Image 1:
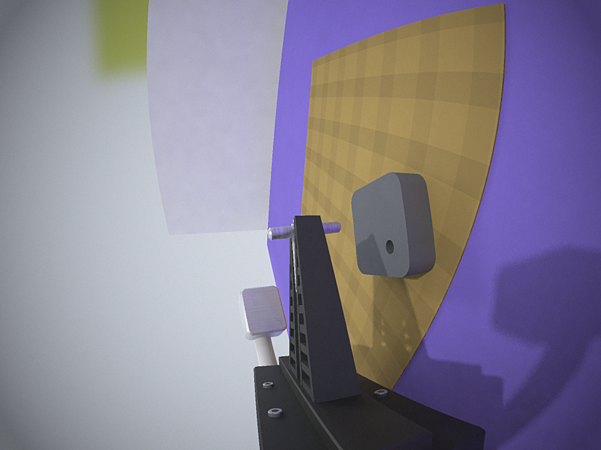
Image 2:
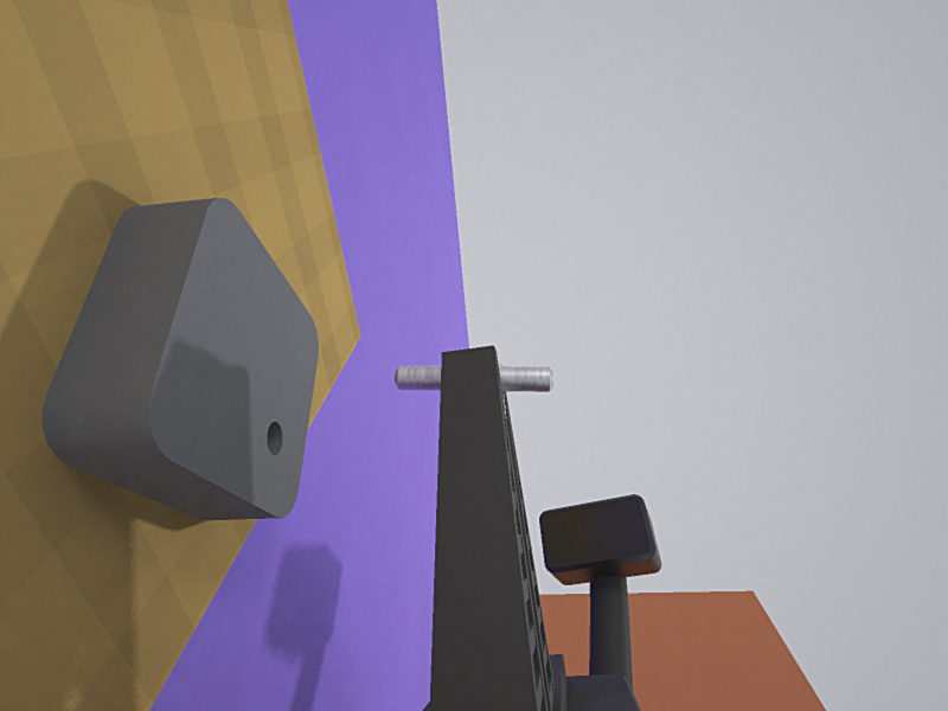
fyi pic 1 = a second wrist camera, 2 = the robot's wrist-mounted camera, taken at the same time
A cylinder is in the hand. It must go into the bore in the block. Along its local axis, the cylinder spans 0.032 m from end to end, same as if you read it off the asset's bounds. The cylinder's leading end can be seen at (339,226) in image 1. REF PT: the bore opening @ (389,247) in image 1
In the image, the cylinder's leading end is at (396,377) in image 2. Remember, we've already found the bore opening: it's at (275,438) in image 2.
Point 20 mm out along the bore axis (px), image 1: (352,251)
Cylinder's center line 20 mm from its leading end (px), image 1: (296,231)
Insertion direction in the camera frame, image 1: [0.96, -0.05, 0.26]
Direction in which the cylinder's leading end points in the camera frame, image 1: [0.94, -0.09, 0.33]
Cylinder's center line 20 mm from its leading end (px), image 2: (493,378)
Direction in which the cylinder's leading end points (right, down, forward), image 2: [-1.00, -0.01, 0.08]
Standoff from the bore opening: 25.0 mm
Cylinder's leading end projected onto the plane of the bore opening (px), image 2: (280,385)
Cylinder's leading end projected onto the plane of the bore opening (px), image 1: (385,223)
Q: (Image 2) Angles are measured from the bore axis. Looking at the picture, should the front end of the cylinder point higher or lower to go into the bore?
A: lower
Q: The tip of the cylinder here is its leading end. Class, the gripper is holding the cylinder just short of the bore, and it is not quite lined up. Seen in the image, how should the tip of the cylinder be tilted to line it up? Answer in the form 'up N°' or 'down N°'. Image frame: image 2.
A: down 4°
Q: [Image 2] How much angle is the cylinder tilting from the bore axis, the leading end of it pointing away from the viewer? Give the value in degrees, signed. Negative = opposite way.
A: -2
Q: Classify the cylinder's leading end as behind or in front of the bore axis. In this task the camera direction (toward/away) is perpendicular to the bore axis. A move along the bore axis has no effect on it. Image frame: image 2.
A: Behind
